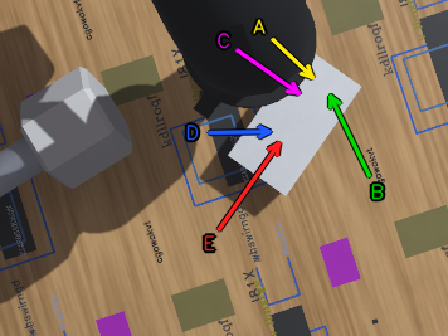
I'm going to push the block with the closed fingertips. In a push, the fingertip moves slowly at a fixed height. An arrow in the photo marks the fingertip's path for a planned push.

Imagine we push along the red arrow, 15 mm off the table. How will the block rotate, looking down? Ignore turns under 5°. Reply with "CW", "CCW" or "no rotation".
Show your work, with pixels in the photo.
The push goes from [219, 229] to [278, 143].
In the photo, it goes mostly up.
The center of mass is at [294, 119].
The push's line passes through the center of mass.
Pushing up, through the center of mass, slides it with almost no turn.
Answer: no rotation
